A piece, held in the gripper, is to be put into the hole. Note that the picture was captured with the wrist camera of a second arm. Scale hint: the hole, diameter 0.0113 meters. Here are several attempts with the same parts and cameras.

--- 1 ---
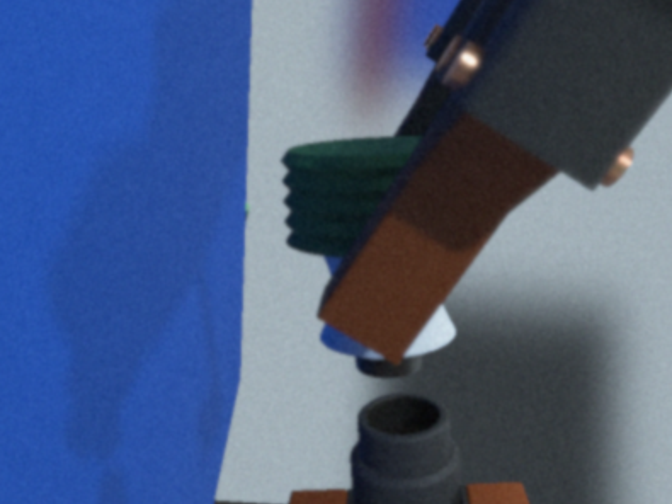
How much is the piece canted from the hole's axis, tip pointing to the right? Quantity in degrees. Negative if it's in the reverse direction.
0
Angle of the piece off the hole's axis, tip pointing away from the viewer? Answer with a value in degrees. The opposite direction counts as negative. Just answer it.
-5
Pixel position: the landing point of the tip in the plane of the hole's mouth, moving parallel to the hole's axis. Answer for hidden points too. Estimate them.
[391, 417]

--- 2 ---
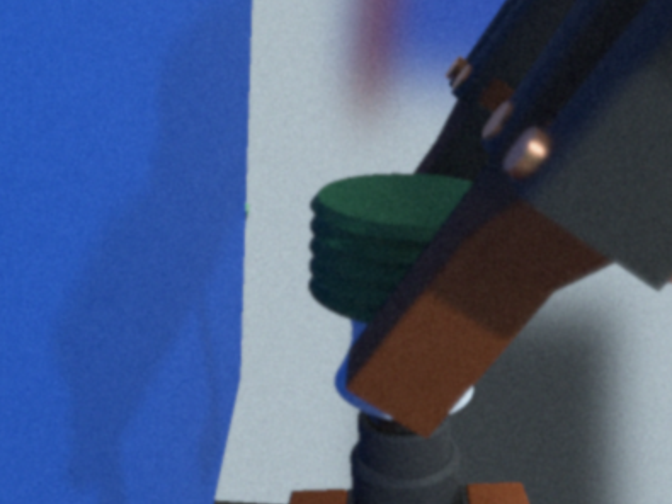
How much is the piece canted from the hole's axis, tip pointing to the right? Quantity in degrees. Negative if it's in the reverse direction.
-5
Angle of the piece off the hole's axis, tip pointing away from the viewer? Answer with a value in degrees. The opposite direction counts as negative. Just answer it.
1
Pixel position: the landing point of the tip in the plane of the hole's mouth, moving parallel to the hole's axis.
[402, 430]

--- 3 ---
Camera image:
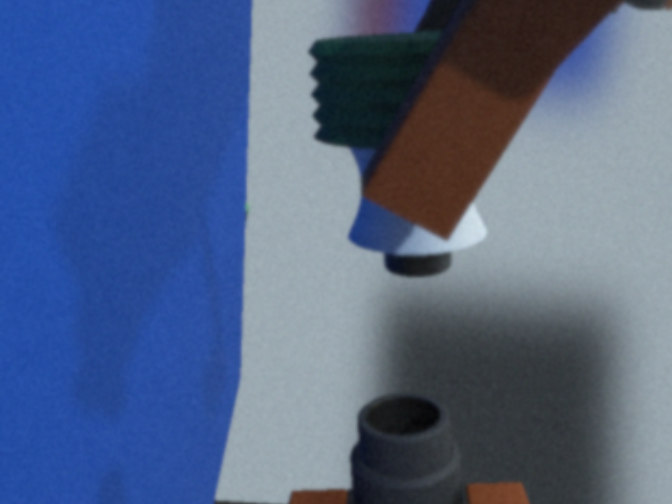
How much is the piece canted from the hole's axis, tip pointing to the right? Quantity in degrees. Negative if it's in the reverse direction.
0
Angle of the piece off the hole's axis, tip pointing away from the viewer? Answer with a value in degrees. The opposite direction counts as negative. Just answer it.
0
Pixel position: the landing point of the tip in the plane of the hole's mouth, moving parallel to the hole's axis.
[422, 409]

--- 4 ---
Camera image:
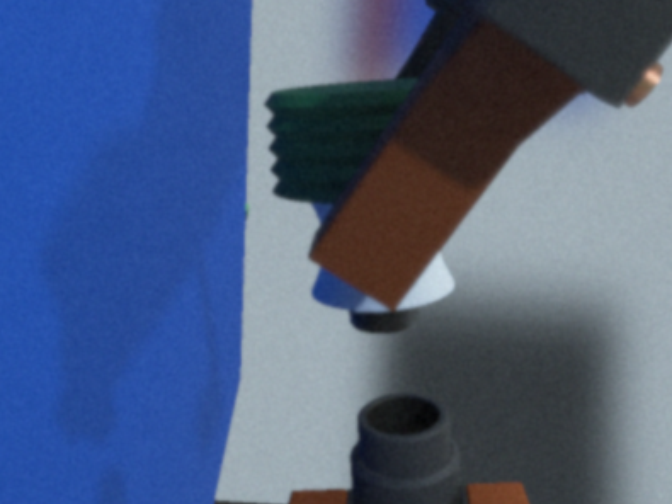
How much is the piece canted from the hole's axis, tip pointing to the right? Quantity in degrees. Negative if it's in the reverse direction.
1
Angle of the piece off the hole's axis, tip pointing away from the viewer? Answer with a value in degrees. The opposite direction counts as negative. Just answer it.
-3
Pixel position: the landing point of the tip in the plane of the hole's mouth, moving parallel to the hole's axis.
[390, 431]

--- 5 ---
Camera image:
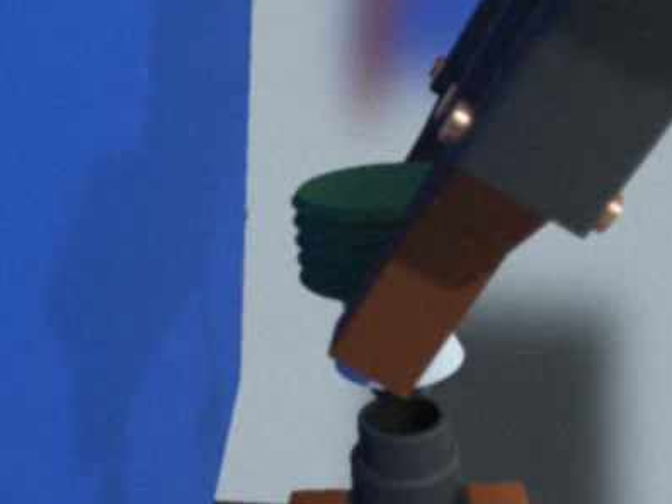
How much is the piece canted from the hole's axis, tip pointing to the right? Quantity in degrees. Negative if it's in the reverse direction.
2
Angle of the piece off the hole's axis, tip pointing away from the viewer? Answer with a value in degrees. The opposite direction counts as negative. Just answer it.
1
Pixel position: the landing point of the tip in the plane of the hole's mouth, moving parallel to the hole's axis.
[401, 401]

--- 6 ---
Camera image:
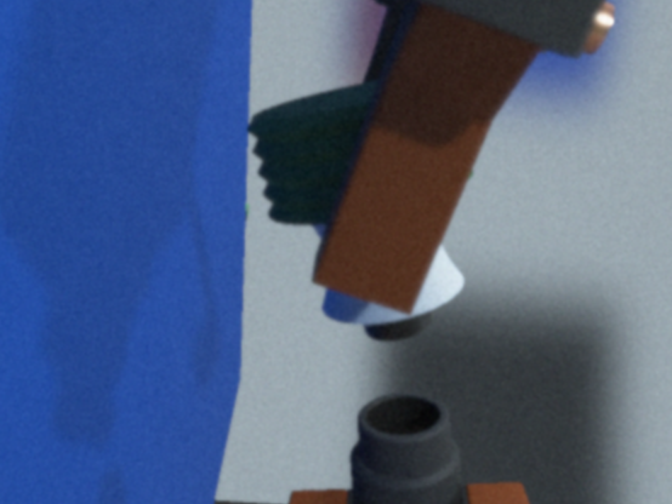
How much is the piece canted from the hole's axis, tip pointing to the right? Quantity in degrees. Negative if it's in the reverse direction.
9
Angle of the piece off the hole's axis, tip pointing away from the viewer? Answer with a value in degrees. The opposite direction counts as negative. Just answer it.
0
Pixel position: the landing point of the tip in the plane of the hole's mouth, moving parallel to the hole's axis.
[404, 433]

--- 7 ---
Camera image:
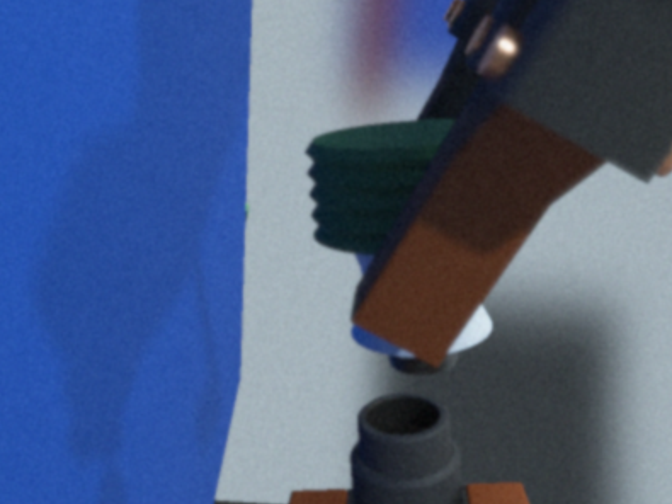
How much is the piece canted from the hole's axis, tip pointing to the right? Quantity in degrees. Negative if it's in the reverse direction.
2
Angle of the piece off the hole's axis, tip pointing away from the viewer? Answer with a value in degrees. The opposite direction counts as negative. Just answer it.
-2
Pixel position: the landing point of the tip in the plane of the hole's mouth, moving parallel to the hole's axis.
[425, 428]

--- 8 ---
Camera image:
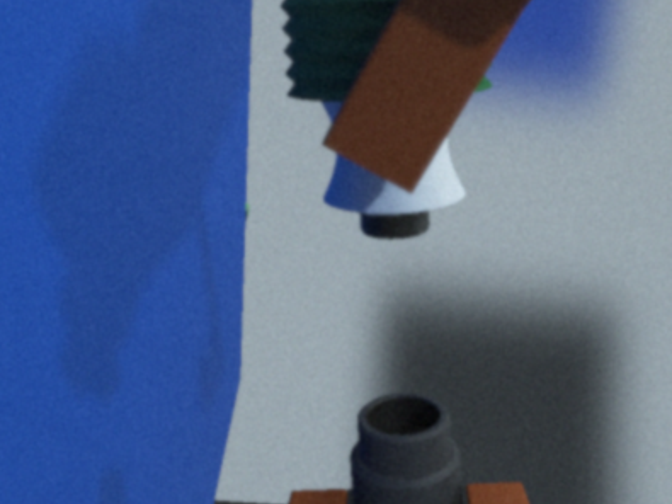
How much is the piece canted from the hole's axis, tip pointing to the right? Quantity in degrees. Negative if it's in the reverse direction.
0
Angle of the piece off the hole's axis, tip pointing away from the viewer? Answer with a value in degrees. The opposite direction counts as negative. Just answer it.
0
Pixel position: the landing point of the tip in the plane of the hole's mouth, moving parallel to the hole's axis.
[402, 414]
